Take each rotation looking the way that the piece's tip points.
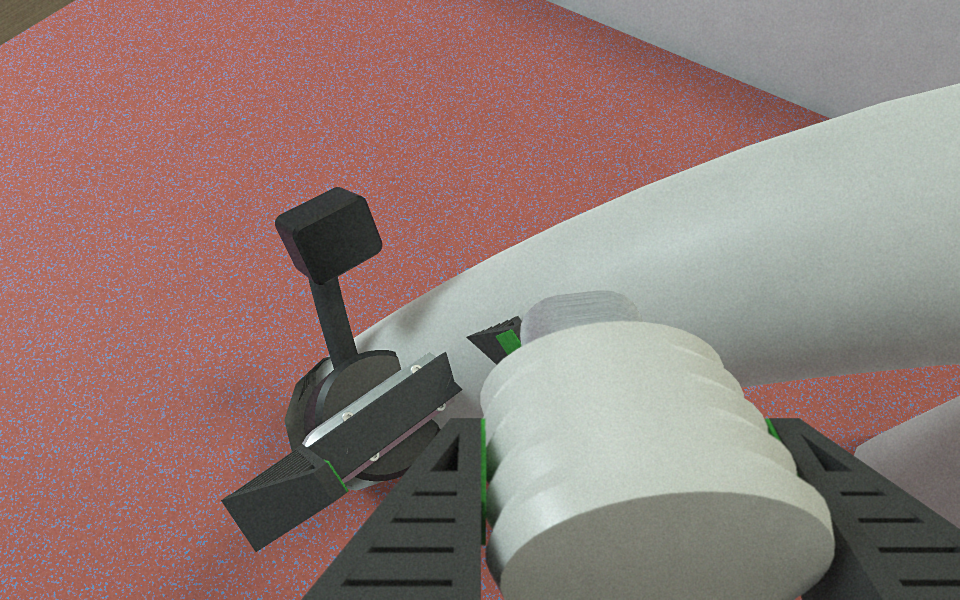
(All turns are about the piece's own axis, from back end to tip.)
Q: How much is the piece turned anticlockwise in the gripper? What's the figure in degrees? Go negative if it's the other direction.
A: 6.8

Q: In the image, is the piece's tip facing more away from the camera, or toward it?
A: Away
